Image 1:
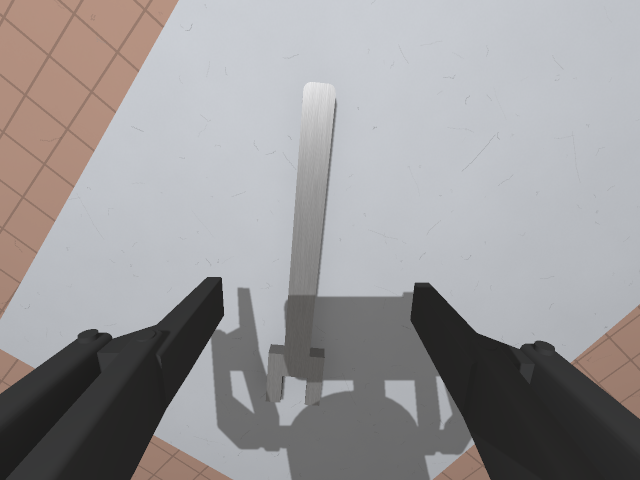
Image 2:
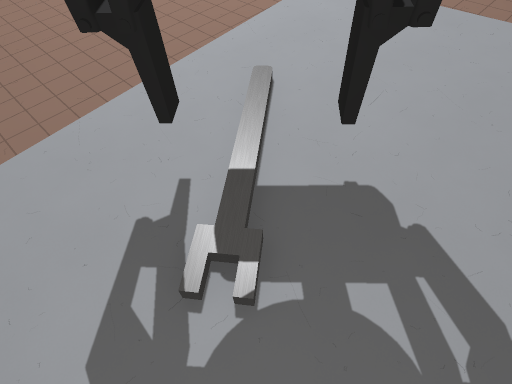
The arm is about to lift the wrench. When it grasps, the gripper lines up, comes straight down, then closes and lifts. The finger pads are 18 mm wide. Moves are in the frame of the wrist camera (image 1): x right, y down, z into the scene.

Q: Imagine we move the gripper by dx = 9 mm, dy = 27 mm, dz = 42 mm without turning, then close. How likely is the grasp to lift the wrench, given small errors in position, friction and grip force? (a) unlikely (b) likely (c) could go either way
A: b
